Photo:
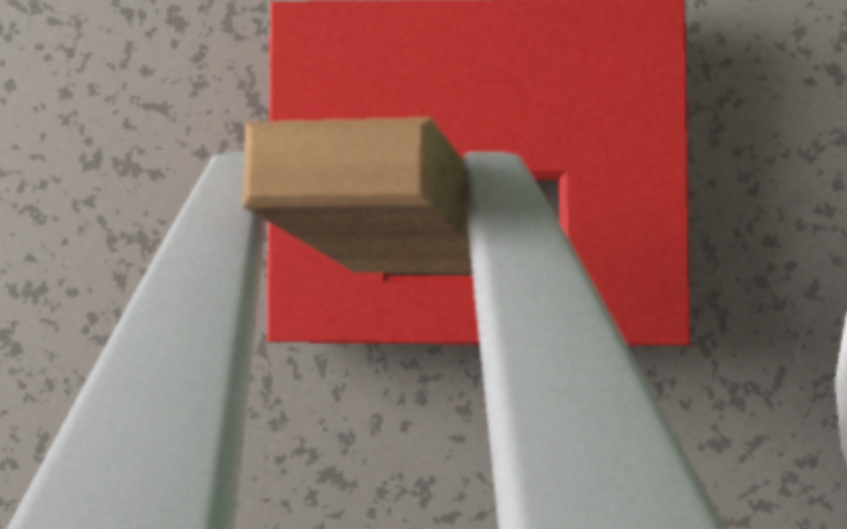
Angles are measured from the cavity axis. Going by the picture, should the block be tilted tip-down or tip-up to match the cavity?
tip-up
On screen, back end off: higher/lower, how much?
Higher, 7.1°
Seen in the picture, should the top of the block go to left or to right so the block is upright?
right
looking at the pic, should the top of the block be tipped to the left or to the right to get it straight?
right
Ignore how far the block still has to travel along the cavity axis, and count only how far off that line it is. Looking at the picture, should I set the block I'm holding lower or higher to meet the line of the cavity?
higher
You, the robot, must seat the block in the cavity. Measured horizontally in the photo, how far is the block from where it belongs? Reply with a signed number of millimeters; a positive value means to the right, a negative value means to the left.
-5.8 mm
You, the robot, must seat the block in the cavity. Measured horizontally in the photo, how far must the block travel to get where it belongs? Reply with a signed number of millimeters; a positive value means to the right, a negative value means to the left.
+5.8 mm
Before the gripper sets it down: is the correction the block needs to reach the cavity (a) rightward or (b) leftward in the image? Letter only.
a
